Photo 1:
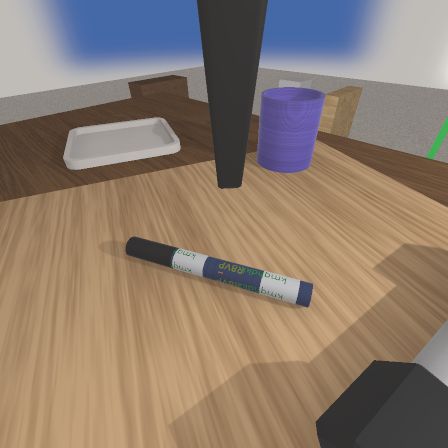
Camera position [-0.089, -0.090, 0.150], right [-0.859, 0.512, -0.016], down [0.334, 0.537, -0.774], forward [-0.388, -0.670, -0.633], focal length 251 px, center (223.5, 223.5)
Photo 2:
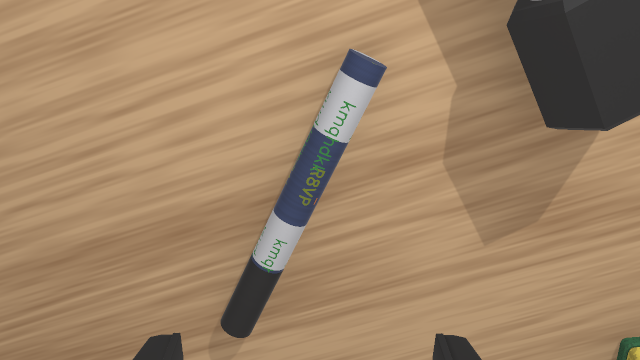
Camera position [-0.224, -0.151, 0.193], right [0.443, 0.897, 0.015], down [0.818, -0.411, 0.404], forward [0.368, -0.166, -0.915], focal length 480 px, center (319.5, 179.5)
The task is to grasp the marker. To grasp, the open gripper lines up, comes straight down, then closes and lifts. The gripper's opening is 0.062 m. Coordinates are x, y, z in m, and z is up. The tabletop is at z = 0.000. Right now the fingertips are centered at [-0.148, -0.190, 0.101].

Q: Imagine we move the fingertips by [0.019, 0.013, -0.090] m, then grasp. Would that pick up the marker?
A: No

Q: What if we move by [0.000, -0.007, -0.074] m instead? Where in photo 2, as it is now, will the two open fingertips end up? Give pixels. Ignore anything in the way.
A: [213, 214] and [372, 215]

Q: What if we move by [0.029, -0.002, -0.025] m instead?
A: [247, 353] and [442, 353]

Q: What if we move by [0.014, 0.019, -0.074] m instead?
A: [289, 217] and [447, 218]

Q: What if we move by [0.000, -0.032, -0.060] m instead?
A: [149, 258] and [316, 259]
